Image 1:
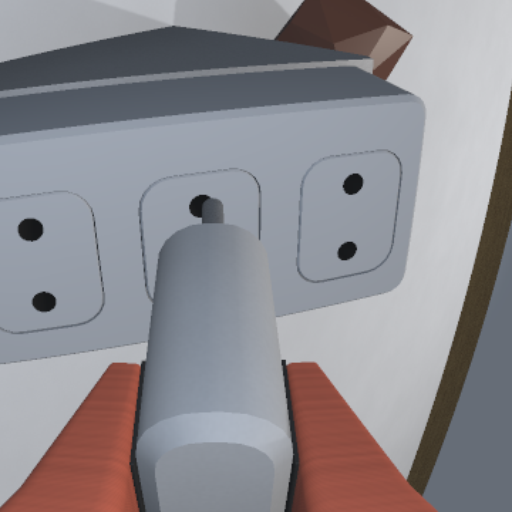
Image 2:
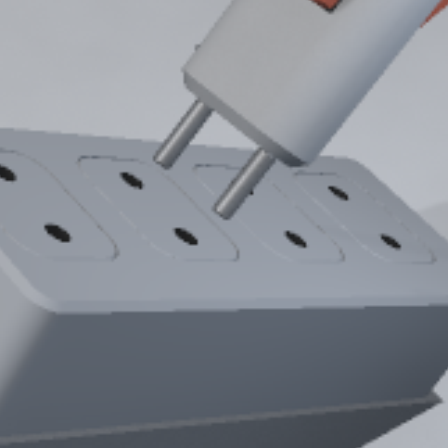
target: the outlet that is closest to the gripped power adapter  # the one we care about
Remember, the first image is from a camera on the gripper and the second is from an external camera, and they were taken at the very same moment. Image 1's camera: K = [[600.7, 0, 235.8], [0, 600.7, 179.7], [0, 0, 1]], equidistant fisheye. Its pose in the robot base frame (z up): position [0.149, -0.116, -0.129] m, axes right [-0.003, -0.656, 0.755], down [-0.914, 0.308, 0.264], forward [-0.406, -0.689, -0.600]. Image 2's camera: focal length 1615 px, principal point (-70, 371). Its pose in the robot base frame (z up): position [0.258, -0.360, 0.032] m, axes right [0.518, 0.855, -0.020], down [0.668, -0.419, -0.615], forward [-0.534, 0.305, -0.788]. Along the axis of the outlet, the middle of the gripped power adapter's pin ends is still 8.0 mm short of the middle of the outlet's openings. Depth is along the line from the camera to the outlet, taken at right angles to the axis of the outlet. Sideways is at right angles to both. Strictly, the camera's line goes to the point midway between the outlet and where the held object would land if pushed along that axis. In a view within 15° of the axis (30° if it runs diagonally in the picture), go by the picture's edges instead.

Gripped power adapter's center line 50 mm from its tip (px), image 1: (214, 426)

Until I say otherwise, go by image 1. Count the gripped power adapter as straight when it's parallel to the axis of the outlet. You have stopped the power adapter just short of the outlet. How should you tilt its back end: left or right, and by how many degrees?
Right, 16°

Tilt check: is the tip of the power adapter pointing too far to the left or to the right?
right
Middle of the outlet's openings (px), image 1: (202, 242)
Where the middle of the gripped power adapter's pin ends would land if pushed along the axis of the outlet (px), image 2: (169, 220)

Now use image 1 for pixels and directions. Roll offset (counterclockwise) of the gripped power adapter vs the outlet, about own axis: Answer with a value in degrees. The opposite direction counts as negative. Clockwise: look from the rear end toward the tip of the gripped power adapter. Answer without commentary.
-1
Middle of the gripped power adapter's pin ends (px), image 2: (189, 189)

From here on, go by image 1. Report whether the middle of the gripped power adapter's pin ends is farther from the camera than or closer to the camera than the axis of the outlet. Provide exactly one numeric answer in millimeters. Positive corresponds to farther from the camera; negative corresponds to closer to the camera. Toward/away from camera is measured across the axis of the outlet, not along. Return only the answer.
-3.7

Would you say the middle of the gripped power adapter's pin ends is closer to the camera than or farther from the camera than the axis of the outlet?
Closer
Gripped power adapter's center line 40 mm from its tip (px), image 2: (313, 27)
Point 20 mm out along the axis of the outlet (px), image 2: (207, 129)
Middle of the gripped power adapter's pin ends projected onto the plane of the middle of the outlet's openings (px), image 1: (203, 226)
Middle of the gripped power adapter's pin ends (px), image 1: (212, 243)
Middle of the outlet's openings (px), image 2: (158, 208)
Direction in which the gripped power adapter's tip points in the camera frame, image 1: [-0.03, -0.47, 0.88]
